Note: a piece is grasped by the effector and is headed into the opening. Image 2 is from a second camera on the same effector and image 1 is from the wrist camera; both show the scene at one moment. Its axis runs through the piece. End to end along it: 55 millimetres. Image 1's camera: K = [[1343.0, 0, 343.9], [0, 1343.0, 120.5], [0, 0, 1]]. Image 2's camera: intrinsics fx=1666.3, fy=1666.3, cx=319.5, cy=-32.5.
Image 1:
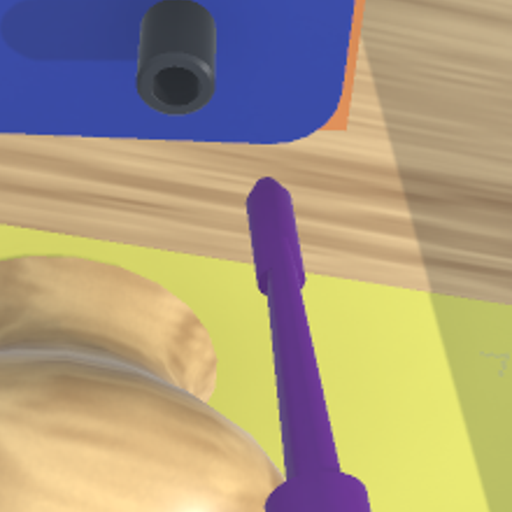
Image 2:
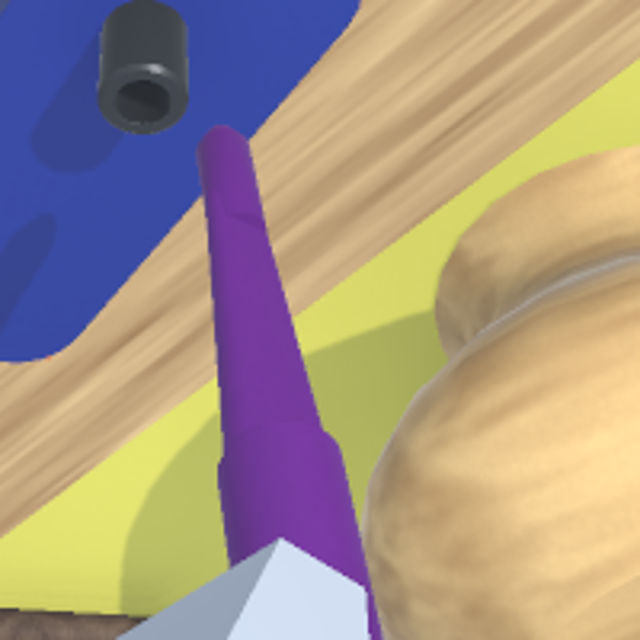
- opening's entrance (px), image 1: (175, 86)
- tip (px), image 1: (266, 184)
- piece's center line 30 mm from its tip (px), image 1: (314, 490)
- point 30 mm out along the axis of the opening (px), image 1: (164, 338)
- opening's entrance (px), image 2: (143, 102)
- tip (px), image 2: (220, 134)
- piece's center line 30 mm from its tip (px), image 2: (277, 455)
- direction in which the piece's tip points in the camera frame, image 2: [-0.16, -0.51, 0.85]
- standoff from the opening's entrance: 11.0 mm
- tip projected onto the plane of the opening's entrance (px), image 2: (216, 42)
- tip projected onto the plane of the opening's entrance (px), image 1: (263, 104)
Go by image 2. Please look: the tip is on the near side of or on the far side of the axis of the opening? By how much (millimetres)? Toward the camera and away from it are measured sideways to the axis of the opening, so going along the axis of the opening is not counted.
near side, 5.7 mm
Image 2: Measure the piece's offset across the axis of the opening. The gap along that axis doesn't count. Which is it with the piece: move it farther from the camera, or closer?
Move it farther from the camera, 5.7 mm.
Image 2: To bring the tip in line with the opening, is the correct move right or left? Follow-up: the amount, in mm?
left, 5.7 mm
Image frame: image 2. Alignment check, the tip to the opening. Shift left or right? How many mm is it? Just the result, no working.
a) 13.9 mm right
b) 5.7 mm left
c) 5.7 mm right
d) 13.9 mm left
b
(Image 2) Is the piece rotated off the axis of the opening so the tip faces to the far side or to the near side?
far side
